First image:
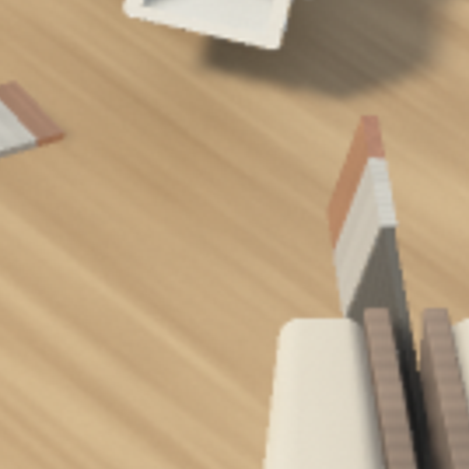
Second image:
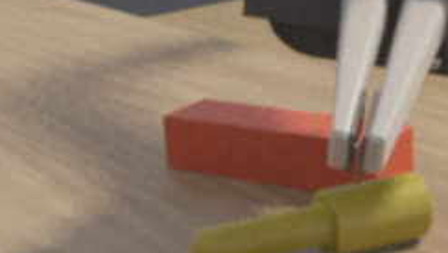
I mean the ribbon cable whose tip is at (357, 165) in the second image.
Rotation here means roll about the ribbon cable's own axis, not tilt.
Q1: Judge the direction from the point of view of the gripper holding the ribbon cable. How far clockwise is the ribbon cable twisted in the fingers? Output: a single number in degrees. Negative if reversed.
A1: 10
